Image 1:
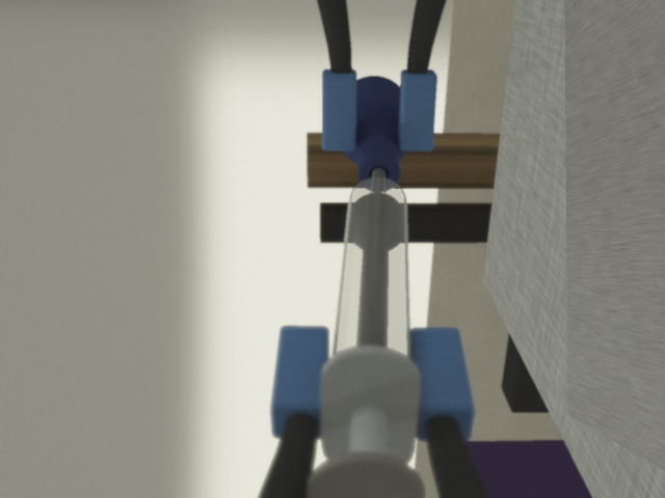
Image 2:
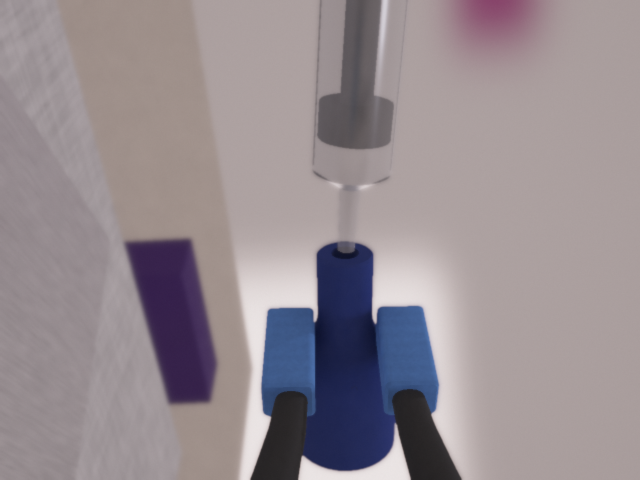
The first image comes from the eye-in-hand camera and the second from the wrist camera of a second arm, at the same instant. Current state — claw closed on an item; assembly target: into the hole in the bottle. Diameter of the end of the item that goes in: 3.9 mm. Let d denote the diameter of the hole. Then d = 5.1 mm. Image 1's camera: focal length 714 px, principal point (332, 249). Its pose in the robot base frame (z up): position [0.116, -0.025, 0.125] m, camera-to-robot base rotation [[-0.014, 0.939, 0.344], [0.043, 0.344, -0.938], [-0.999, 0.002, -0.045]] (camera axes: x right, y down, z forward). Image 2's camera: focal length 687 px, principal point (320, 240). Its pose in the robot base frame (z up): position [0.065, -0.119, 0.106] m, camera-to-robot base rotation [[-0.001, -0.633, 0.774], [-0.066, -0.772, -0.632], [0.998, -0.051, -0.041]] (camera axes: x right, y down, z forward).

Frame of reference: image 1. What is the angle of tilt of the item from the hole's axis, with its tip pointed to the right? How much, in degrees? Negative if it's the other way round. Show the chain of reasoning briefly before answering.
Tip at (378, 173)
50 mm back along its center line: (374, 294)
If it were straight, that would be at (389, 295)
The difference has a component of 15.7 px to the left
At about 5.2 px/mm, that's 15.7 / 5.2 = 3.0 mm
Its rear end leans asin(3.0 / 50) = 3° that way, so its tip points to the right
Answer: 3

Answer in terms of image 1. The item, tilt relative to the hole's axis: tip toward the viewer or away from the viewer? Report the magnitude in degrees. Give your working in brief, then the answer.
Tip at (378, 173)
50 mm back along its center line: (374, 294)
If it were straight, that would be at (389, 295)
The difference has a component of 2.3 px toward the viewer
At about 4.11 px/mm, that's 2.3 / 4.11 = 0.6 mm
Its rear end leans asin(0.6 / 50) = 1° that way, so its tip points away from the viewer
Answer: 1 degree away
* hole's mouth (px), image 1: (379, 175)
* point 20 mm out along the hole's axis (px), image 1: (382, 216)
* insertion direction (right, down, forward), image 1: [0.01, -0.56, 0.83]
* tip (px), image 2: (345, 249)
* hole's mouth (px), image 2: (345, 252)
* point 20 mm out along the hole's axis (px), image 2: (345, 146)
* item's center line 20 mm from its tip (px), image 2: (353, 141)
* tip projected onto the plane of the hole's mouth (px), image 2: (345, 255)
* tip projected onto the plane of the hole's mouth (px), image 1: (378, 171)
